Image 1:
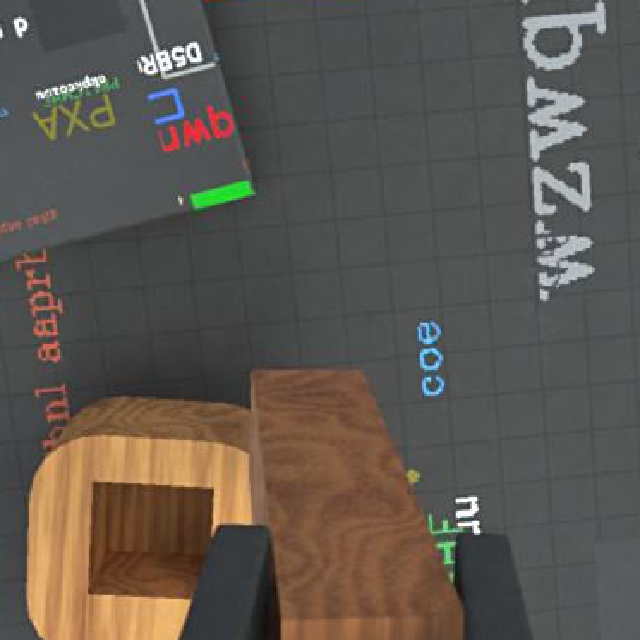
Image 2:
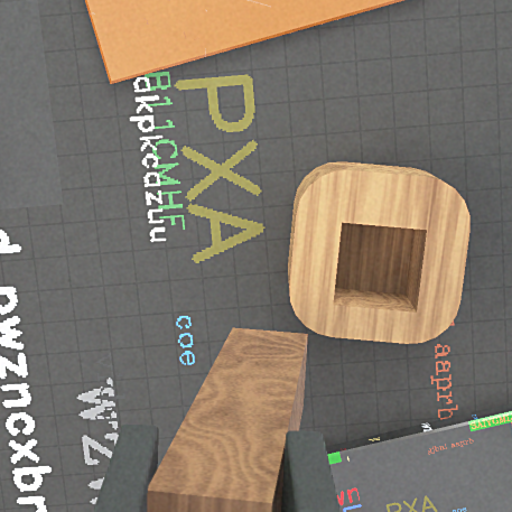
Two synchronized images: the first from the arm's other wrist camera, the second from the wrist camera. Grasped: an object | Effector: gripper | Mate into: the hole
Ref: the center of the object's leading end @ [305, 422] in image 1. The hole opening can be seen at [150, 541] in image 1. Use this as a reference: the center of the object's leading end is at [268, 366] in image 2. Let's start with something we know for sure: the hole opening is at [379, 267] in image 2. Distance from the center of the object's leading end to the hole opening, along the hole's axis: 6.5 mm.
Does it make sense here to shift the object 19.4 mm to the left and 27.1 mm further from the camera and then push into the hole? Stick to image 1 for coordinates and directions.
Not yet. Tilt the object's tail end 6° to the left, pivoting on its leading end. Roll it 2° clockwise, as seen from its tail end. Then make that move, and guide it straight in.

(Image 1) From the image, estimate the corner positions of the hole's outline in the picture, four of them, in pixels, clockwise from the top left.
[92, 481], [214, 488], [207, 600], [87, 594]

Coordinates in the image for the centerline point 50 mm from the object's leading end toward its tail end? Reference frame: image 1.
[338, 563]

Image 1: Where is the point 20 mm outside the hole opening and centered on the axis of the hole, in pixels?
[130, 598]

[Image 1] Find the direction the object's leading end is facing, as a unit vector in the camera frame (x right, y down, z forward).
[-0.16, -0.19, 0.97]

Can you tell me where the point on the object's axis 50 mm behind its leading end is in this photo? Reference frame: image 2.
[237, 460]

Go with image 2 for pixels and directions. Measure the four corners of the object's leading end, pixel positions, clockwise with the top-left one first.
[232, 327], [307, 333], [303, 405], [229, 399]

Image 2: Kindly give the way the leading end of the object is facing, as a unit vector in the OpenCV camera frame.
[0.11, -0.17, 0.98]

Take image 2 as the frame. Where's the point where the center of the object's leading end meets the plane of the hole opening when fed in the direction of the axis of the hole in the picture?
[268, 357]

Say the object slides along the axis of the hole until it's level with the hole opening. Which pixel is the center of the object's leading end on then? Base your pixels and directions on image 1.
[306, 409]

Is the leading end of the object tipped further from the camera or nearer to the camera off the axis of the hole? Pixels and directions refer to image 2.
further

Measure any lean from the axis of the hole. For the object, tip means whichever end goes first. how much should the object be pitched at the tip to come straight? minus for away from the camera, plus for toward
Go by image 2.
+2°
